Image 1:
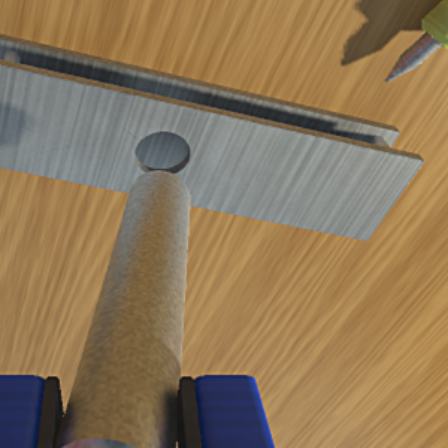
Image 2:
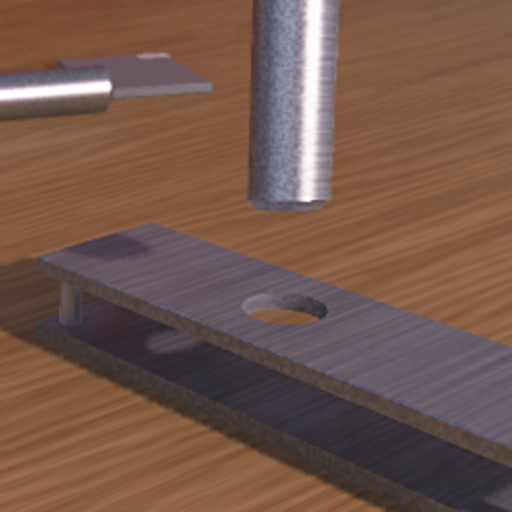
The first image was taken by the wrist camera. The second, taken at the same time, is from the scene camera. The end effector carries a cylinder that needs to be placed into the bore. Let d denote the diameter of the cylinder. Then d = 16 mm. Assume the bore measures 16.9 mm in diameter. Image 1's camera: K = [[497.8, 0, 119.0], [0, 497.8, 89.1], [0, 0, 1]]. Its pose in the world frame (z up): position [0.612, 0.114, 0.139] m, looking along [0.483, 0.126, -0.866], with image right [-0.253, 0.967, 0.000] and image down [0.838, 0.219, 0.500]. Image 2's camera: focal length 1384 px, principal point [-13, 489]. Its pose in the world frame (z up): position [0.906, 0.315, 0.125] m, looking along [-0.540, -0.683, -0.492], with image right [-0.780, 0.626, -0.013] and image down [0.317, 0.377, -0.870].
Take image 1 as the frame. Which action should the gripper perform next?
Swing the cylinder's back end 8° right and 14° away from the camera, pivoting on its leading end. Move the cylinder 1.8 mm right and 2.1 mm away from the camera. Then guide it straight in.
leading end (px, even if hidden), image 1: [160, 194]
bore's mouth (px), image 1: [162, 154]
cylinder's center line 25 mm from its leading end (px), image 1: [150, 251]
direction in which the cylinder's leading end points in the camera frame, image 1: [0.16, -0.30, 0.94]
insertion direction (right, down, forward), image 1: [0.00, -0.50, 0.87]
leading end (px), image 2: [288, 209]
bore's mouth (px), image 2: [284, 308]
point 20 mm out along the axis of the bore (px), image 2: [294, 211]
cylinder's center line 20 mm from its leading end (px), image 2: [292, 103]
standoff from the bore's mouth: 19.5 mm
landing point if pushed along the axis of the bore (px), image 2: [279, 303]
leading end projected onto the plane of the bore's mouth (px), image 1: [155, 149]
